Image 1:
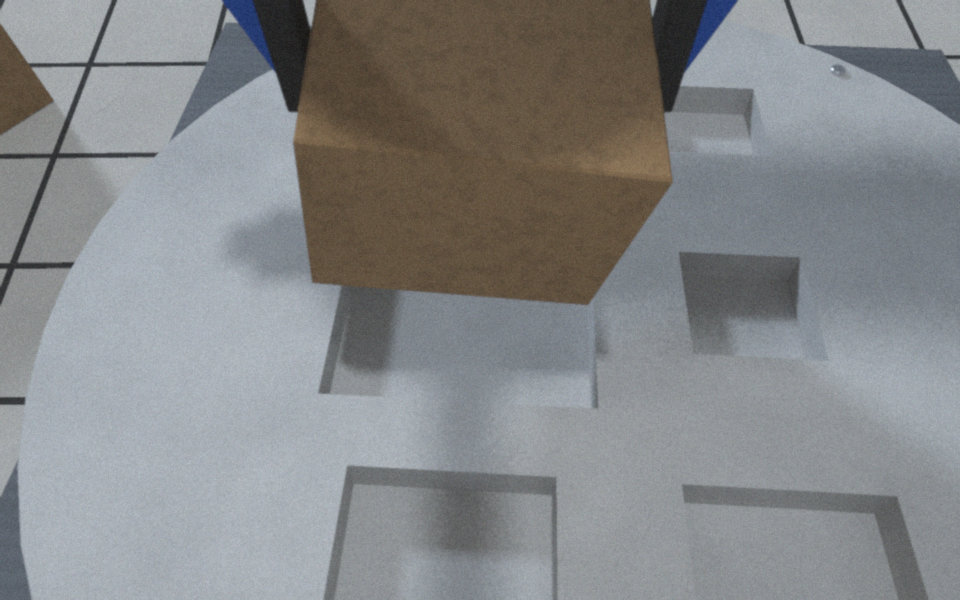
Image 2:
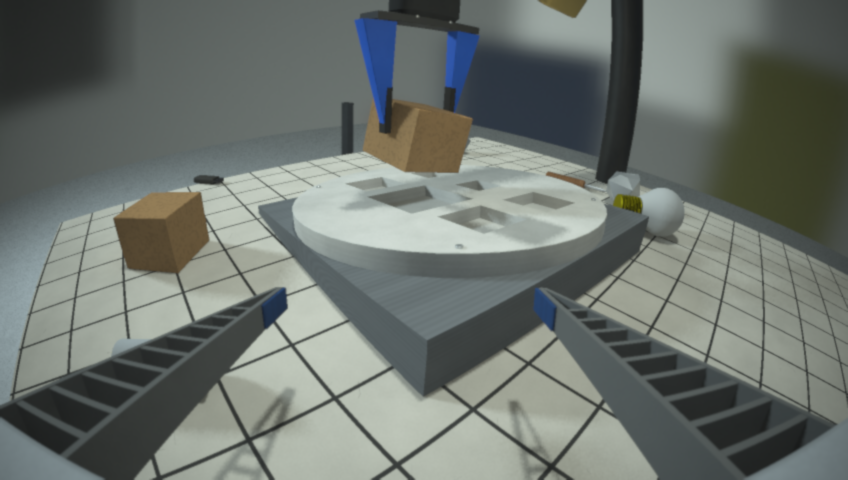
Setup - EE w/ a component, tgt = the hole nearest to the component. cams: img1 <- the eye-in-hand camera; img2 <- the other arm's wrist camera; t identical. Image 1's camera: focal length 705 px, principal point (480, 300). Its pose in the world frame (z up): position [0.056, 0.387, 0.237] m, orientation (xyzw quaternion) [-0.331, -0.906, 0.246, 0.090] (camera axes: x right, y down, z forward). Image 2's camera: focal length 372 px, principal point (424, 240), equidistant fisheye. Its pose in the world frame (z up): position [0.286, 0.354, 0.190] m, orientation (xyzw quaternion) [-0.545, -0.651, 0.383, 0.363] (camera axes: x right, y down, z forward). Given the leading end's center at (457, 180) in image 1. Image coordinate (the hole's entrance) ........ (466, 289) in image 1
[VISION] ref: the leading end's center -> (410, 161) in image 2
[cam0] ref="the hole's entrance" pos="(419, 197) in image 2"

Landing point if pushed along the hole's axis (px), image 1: (459, 263)
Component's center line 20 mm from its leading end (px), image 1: (469, 123)
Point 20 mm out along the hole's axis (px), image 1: (466, 236)
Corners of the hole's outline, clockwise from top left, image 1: (361, 193), (588, 204), (598, 408), (317, 393)
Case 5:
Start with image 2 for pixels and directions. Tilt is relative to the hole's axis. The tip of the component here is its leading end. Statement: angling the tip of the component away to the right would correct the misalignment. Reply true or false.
true
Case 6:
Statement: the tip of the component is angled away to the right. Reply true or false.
false
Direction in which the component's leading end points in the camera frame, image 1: [-0.15, 0.42, 0.89]
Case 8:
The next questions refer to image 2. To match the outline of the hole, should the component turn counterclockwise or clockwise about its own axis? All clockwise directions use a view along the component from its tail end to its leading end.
Clockwise
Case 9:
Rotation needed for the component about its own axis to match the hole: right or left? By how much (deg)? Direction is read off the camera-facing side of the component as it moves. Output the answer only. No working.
3° left
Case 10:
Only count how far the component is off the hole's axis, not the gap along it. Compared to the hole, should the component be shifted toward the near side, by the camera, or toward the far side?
Toward the near side, 5.1 mm.
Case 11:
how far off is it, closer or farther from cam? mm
farther, 5.1 mm
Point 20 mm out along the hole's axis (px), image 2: (418, 173)
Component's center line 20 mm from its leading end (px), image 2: (415, 138)
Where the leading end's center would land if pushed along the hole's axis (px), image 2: (410, 196)
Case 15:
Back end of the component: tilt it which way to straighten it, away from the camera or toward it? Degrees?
Away from the camera, 3°
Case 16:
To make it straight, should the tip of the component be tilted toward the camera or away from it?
The tip should be tilted 3° toward the camera.
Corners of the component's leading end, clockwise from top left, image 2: (362, 151), (414, 153), (458, 173), (404, 172)
